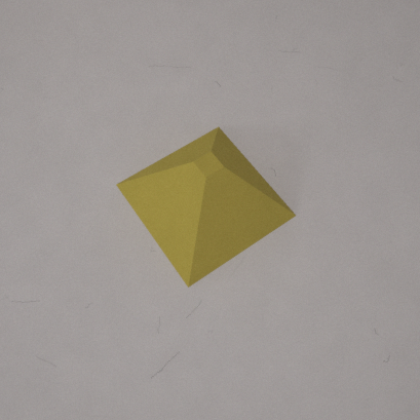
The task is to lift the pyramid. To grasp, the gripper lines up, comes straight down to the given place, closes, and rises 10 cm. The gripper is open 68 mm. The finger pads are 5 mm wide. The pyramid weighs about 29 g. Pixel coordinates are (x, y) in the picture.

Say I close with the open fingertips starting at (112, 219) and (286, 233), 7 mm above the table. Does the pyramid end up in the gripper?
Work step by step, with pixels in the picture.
Way in: clear.
The fingers overlap it by 15 mm from their tips.
They meet a corner or a slope.
That's too steep for friction to hold.
Answer: No.
